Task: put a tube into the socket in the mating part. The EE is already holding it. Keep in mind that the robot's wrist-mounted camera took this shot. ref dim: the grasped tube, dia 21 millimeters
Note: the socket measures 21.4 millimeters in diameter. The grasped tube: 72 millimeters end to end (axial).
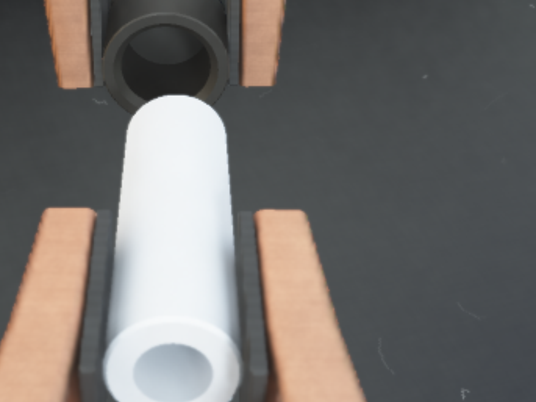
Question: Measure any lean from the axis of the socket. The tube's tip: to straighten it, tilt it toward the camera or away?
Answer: Toward, by 5°.
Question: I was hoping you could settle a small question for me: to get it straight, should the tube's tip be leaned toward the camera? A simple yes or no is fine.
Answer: Yes
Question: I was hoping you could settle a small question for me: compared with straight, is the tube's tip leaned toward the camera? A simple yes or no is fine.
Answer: No
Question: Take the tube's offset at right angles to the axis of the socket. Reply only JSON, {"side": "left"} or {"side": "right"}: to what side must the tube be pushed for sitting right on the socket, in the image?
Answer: {"side": "left"}
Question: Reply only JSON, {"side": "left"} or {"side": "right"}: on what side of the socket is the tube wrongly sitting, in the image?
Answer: {"side": "right"}
